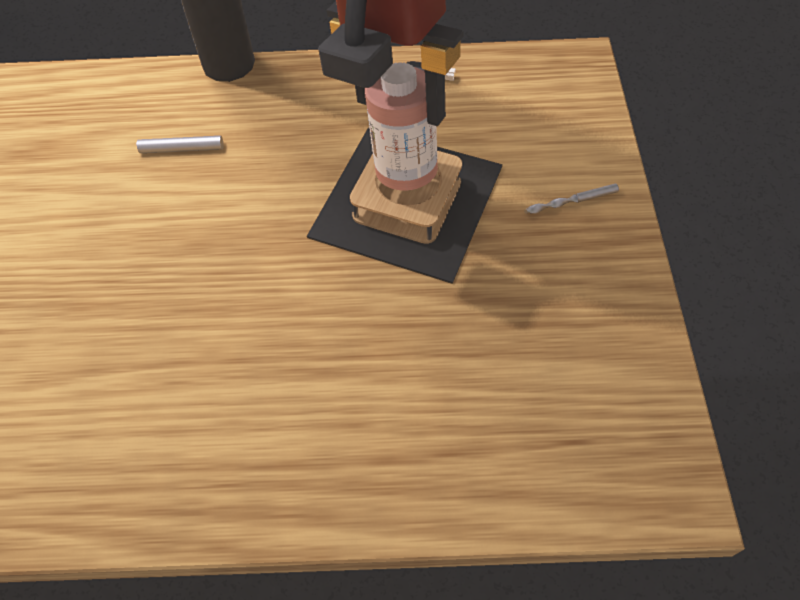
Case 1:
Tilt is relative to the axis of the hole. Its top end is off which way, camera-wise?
Away from the camera.
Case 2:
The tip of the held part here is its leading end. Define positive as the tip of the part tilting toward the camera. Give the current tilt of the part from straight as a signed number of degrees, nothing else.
6
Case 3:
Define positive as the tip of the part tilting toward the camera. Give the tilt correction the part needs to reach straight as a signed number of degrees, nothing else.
-6
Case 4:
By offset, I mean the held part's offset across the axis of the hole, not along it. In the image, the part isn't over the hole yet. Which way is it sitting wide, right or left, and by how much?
Left, 1.5 mm
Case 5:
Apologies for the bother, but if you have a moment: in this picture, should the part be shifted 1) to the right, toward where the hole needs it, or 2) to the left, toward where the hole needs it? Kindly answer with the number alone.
1
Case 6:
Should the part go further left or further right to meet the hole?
right
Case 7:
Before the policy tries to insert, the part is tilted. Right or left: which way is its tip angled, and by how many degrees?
Right, 2 degrees
